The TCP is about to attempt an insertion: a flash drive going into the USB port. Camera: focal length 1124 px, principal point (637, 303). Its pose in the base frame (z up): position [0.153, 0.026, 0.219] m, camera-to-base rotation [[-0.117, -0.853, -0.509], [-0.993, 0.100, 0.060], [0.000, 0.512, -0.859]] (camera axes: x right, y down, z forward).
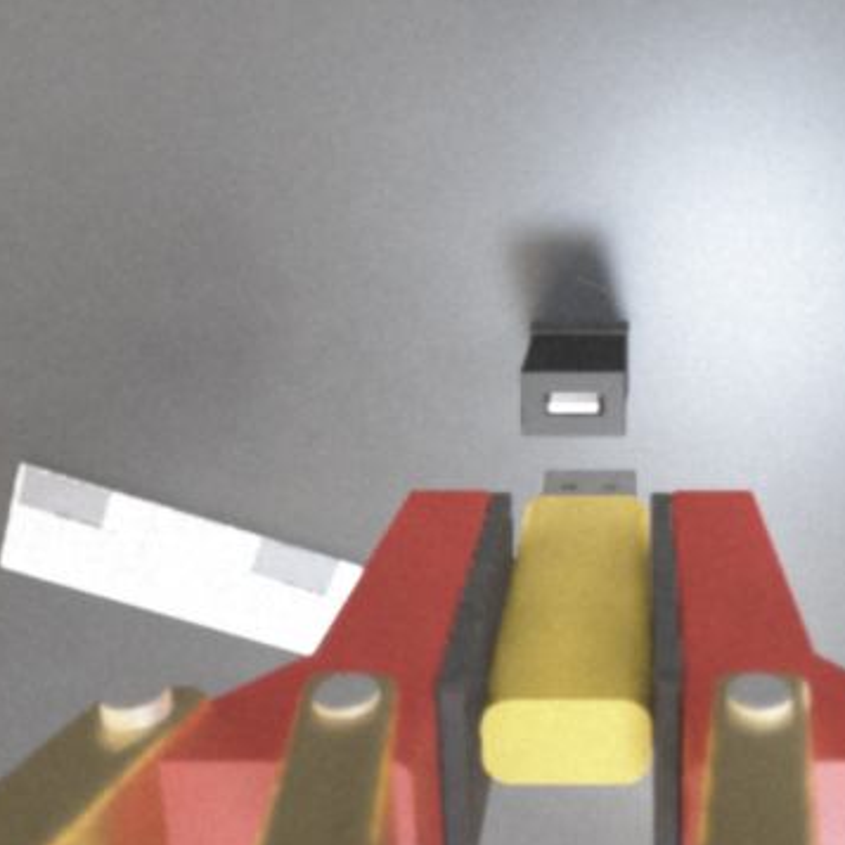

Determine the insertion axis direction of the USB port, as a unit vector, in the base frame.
[-0.27, 0.03, -0.96]

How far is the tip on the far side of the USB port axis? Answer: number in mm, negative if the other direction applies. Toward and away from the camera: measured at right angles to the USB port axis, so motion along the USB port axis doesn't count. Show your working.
Tip at (591, 485), USB port at (573, 405)
Gap along the axis ≈ 79.1 mm
Pushed straight in, it lands at (606, 321)
Its miss has a component of 86.9 px to the near side
Scale that way ≈ 4.72 px/mm
Offset = 86.9 / 4.72 = 18.4 mm
=> -18.4

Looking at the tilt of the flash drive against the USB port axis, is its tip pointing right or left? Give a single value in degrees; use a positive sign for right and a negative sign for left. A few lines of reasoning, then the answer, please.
Tip at (591, 485)
50 mm back along its center line: (569, 718)
If it were straight, that would be at (569, 717)
The difference has a component of 0.1 px right
At about 11.28 px/mm, that's 0.1 / 11.28 = 0.0 mm
Its back end leans asin(0.0 / 50) = 0° that way
=> 0

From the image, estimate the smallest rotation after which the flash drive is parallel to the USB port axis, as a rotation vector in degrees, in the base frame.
[0, 0, 0]

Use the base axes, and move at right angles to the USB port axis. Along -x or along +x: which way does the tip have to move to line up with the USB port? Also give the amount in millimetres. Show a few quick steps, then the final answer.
Move right ≈ -4.6 mm, along [-0.24, -0.97, 0.04]
Move to the far side ≈ 18.4 mm, along [-0.93, 0.25, 0.27]
x: -4.6 × -0.24 + 18.4 × -0.93 = -16.0 mm
=> 16.0 mm -x

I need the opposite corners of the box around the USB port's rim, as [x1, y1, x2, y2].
[541, 392, 604, 417]

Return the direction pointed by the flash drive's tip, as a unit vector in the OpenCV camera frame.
[0.00, -0.26, 0.97]

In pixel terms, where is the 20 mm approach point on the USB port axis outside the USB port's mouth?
(567, 441)
